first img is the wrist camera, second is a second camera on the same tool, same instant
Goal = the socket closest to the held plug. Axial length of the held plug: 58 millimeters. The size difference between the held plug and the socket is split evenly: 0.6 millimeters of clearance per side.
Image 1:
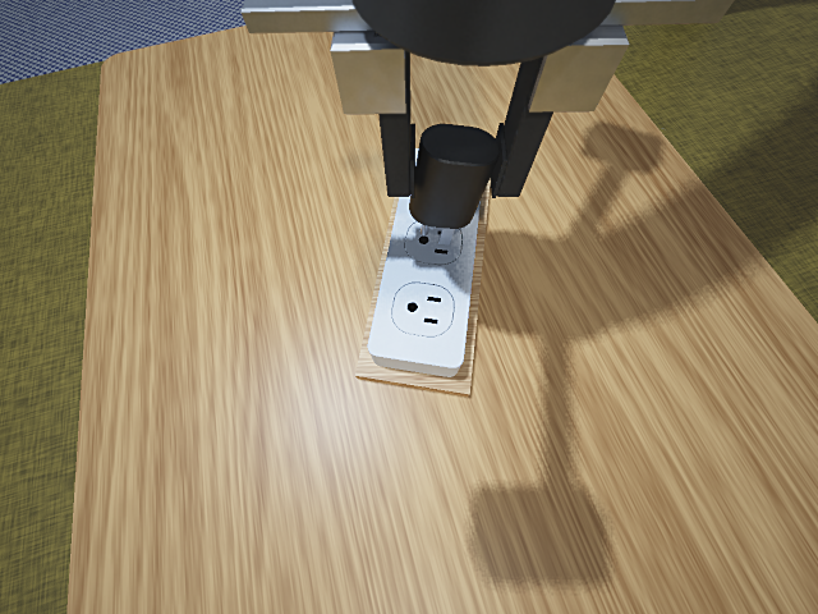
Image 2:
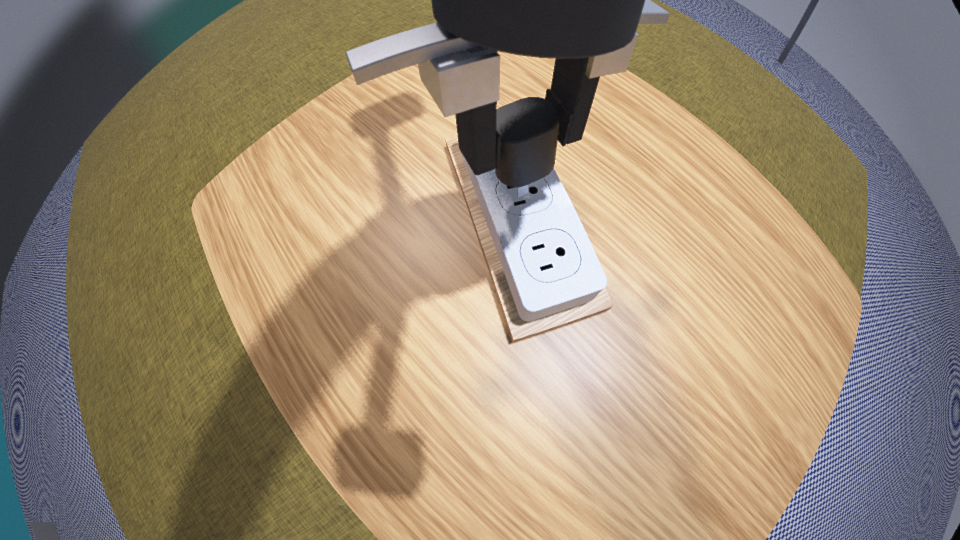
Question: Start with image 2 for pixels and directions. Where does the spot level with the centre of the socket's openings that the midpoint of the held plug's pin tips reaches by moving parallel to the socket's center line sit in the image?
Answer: [523, 191]

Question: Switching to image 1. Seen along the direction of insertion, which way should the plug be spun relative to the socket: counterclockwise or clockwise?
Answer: It should be spun clockwise.

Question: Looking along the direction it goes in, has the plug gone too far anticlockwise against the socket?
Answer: Yes

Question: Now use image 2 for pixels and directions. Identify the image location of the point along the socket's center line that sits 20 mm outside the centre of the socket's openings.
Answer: [527, 172]

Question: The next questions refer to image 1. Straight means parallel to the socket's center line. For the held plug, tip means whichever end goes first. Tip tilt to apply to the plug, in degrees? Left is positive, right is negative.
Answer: -8°

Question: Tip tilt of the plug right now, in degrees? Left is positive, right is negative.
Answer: +8°

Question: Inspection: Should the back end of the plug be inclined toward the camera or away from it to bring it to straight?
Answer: The back end should be inclined 4° toward the camera.

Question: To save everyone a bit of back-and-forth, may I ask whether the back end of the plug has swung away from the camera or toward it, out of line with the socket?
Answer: Away

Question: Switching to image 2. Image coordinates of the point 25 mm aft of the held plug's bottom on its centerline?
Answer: [524, 159]

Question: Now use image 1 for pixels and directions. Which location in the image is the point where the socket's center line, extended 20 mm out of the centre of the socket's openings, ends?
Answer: [435, 219]

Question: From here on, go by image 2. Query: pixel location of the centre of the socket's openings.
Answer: [524, 192]

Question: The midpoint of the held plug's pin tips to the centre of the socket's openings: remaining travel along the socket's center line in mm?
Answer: 8.6 mm

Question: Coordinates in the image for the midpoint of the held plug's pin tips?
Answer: [525, 182]

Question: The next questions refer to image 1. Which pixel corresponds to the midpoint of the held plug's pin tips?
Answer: [434, 233]

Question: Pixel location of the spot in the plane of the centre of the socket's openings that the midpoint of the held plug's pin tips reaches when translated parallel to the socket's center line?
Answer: [433, 242]

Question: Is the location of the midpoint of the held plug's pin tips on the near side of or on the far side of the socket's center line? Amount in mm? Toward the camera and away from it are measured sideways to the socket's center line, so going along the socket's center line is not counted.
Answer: 0.9 mm to the near side

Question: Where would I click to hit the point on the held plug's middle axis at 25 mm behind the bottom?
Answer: [443, 201]

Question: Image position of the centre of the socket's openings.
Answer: [433, 241]

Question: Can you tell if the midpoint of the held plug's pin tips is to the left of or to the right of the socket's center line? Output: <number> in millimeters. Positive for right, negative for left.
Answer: -0.2

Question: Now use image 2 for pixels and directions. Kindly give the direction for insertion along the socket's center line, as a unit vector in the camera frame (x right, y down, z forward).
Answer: [0.04, 0.37, 0.93]

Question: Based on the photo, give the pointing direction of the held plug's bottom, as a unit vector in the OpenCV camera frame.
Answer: [0.14, 0.27, 0.95]
